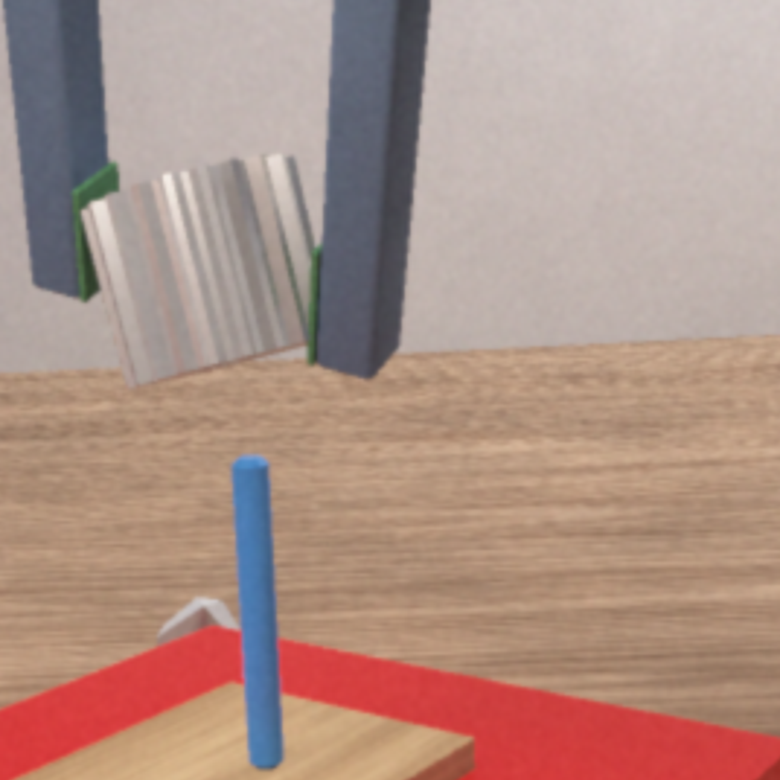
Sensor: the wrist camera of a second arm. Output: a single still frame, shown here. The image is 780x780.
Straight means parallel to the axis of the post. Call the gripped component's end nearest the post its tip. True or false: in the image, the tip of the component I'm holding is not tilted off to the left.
True

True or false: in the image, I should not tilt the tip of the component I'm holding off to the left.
False

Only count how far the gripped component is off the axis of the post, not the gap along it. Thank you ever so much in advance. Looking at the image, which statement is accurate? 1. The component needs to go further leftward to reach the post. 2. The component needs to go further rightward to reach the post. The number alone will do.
2

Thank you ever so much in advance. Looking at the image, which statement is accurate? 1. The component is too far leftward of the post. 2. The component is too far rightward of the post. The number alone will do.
1

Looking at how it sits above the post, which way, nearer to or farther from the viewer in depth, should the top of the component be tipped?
Toward the viewer

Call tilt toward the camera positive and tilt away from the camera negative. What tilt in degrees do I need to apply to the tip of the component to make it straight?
-8°

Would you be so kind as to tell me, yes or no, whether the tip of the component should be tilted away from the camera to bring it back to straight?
Yes
